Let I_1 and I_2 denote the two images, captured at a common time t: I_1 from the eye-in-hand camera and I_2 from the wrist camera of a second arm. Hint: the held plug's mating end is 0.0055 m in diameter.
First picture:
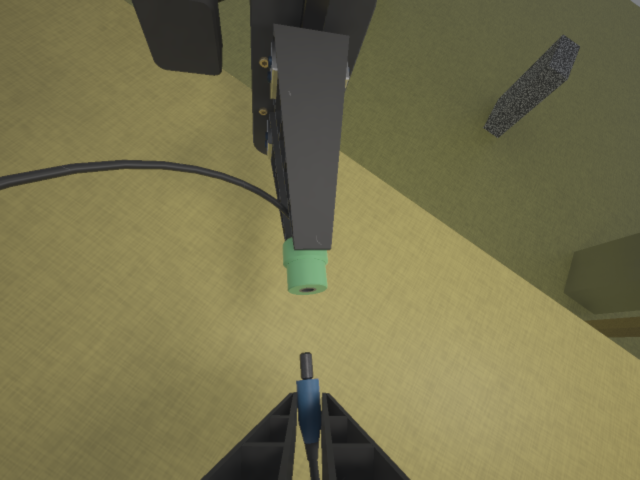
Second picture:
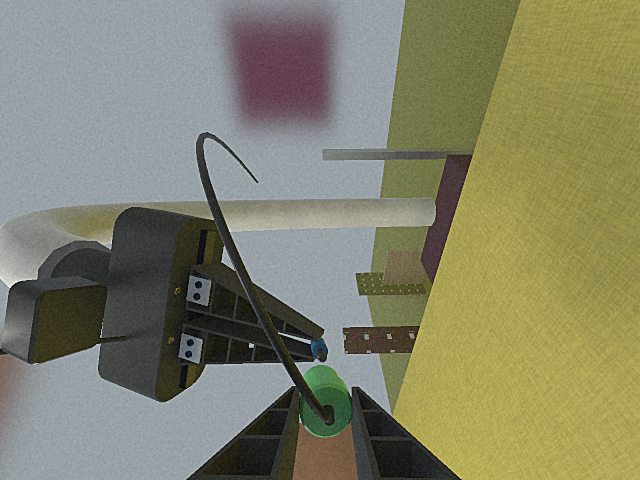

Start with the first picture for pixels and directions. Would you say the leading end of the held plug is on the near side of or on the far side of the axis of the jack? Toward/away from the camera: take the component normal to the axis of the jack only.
Far side
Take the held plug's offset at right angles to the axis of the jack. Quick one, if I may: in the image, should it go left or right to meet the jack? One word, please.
right
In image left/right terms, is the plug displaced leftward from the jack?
Yes
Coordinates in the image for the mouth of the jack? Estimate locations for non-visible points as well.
[307, 290]
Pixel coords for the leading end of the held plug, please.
[305, 352]
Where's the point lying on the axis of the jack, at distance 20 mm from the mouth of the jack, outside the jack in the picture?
[311, 334]
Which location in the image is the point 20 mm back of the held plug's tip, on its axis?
[308, 403]
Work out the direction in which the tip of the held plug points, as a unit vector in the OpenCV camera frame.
[-0.09, -0.92, 0.38]
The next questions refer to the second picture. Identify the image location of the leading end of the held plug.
[322, 358]
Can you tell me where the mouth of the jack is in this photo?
[320, 384]
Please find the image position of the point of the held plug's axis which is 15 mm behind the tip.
[319, 349]
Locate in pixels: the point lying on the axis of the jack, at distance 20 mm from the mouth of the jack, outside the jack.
[316, 367]
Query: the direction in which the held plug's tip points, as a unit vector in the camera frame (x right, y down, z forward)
[0.12, 0.00, -0.99]
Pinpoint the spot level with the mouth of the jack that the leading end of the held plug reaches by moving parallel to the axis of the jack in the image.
[329, 378]
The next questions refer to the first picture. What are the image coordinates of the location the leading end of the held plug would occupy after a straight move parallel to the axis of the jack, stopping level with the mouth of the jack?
[301, 292]
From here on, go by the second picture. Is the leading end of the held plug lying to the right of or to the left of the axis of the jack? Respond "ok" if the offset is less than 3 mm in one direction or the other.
Right
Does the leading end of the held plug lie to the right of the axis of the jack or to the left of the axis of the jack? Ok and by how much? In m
0.0048 m right
